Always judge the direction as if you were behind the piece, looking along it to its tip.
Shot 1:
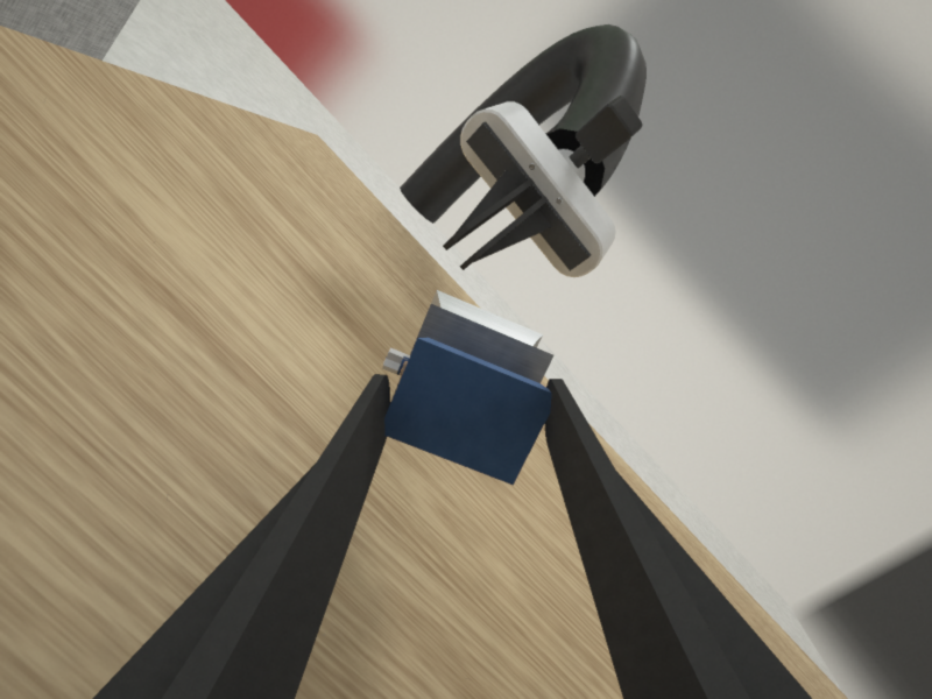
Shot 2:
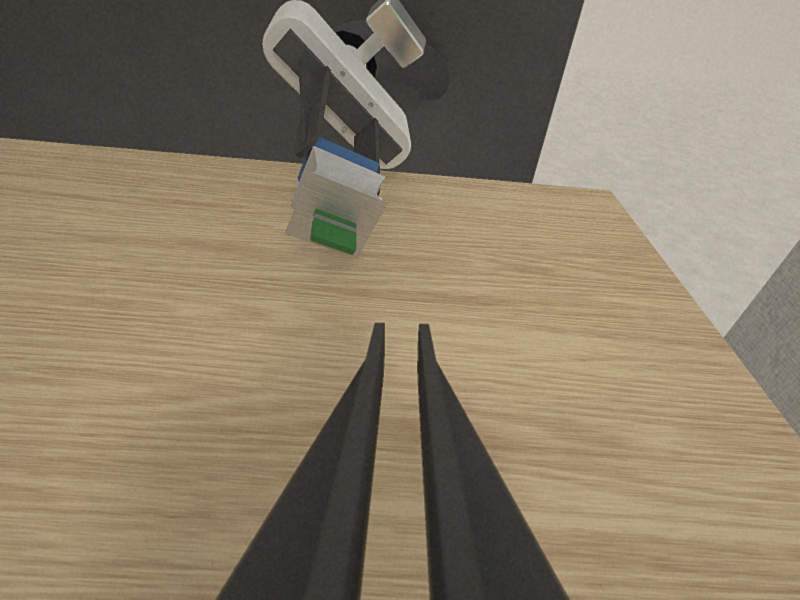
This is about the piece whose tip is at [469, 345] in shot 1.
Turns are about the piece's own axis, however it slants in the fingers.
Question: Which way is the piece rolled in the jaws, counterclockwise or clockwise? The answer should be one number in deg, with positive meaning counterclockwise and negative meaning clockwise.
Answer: -22

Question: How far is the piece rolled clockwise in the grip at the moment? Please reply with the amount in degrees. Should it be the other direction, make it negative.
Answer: 22
